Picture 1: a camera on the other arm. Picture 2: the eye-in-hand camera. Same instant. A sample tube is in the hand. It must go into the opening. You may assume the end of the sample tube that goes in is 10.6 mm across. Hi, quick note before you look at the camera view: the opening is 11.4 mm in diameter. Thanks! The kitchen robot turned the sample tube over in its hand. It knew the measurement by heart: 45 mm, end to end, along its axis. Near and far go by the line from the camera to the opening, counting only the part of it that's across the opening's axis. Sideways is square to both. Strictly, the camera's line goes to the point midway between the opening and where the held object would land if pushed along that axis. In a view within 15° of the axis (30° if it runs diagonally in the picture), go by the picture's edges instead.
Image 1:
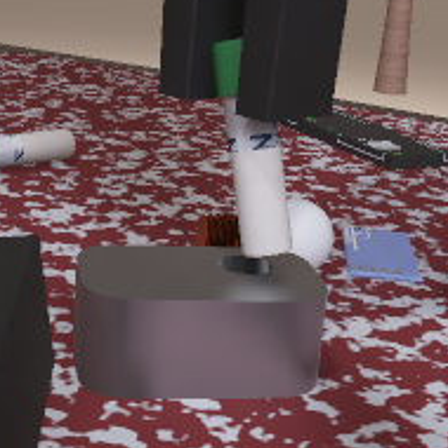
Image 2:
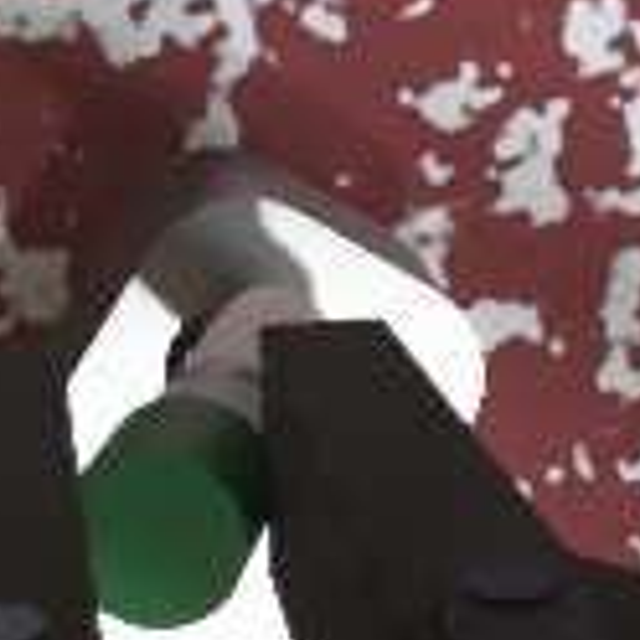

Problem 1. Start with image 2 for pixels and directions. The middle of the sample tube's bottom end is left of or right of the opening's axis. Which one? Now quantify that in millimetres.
right, 4 mm
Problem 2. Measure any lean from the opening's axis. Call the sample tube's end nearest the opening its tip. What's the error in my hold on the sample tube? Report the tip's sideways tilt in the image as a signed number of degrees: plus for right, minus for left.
17°
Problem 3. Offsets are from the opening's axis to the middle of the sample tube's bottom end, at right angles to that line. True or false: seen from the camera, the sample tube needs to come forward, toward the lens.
False
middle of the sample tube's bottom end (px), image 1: [268, 253]
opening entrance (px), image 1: [244, 264]
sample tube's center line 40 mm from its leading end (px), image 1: [244, 63]
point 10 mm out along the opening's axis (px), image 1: [249, 219]
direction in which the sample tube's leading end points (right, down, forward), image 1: [0.13, 0.99, 0.04]
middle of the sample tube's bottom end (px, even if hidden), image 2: [276, 343]
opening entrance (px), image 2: [231, 368]
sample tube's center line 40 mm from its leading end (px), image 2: [167, 515]
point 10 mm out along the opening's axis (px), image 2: [245, 405]
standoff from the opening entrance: 3 mm
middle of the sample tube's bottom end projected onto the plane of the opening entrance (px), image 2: [271, 332]
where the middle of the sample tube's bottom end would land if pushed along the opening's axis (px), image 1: [266, 267]
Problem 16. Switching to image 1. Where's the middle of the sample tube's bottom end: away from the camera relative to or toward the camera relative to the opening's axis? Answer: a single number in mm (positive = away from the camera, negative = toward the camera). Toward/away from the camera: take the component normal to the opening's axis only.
0
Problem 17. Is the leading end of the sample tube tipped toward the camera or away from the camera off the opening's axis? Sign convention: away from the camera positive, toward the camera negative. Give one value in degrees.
-13
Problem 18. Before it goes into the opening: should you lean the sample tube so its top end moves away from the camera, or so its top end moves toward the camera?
toward
